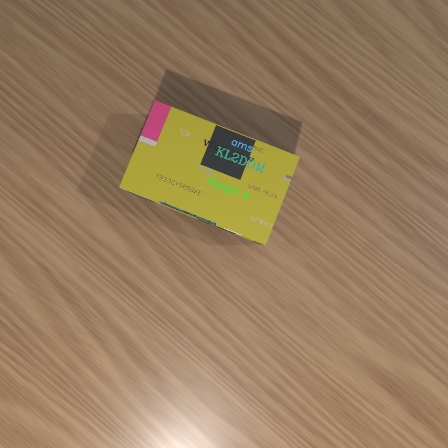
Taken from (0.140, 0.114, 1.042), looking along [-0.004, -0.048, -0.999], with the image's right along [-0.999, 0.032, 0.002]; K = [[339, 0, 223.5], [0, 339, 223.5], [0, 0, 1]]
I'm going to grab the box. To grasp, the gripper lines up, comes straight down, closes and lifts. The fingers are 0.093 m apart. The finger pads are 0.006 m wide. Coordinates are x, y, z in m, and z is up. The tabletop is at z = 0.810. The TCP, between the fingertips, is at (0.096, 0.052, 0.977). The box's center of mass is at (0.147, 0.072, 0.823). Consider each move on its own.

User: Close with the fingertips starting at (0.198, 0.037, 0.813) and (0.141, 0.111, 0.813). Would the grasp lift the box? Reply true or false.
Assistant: false

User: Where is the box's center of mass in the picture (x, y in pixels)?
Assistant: (210, 175)

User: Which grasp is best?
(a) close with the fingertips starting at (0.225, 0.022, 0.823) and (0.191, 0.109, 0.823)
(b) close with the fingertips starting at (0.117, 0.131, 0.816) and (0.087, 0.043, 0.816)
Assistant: (b)

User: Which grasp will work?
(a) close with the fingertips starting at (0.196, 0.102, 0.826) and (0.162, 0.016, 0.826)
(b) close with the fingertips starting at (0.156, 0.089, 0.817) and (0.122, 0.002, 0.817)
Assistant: (a)

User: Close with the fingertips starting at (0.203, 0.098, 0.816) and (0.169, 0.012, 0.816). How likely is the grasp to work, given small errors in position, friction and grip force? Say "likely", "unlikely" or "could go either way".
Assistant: likely

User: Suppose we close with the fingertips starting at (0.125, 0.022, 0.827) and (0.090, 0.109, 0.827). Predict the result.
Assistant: It slips out as the fingers close.

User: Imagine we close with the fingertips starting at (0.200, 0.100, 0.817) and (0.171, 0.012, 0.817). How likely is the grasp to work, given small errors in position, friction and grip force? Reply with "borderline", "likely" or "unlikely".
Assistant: likely
